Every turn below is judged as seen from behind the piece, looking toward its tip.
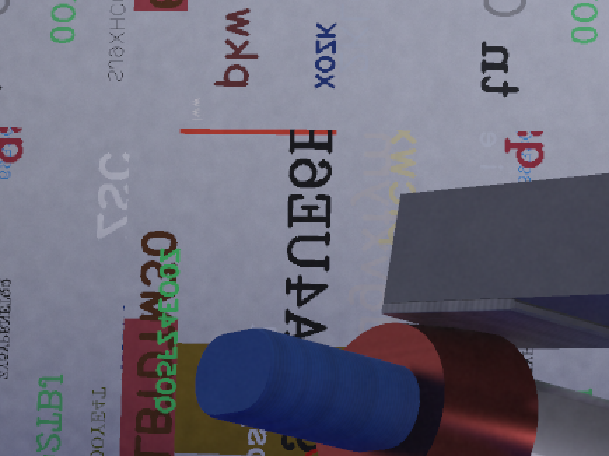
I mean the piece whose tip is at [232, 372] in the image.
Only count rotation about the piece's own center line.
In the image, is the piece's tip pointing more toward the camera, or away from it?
Toward

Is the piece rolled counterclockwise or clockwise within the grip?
Clockwise

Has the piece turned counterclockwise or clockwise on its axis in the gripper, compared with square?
Clockwise
